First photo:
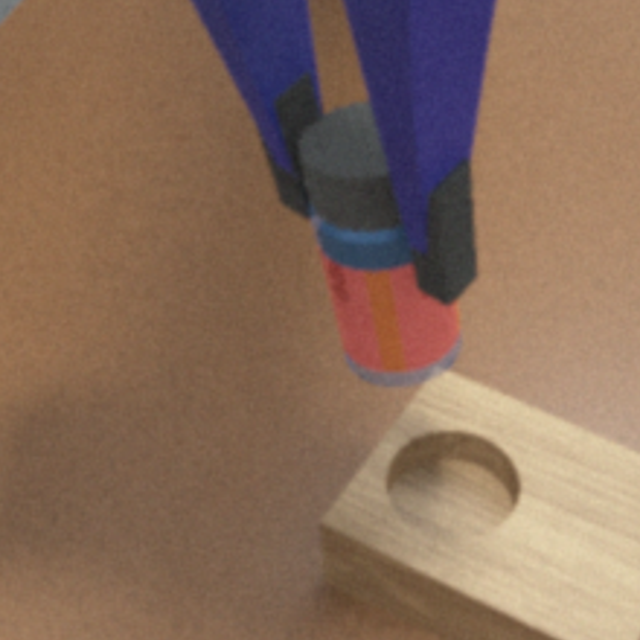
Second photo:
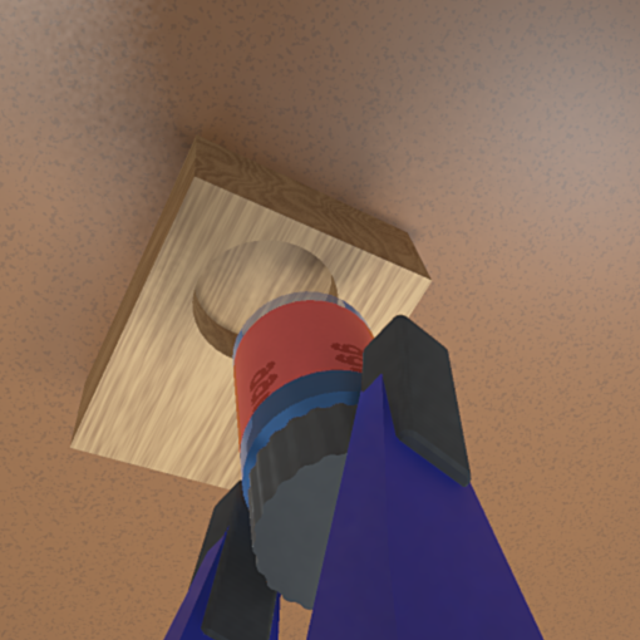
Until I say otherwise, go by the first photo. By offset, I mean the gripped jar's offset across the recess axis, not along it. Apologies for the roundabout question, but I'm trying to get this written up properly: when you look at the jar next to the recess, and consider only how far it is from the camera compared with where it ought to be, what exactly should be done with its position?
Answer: Move it closer to the camera
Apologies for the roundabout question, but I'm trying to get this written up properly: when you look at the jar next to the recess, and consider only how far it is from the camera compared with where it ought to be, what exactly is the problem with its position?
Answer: It's too far from the camera
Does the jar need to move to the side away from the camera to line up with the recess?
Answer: No
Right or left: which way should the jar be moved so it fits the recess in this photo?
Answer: right
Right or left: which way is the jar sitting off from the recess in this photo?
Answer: left
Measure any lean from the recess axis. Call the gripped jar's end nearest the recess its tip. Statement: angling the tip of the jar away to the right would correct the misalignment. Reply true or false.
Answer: false
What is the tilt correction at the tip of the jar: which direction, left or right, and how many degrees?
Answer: Left, 9.0°
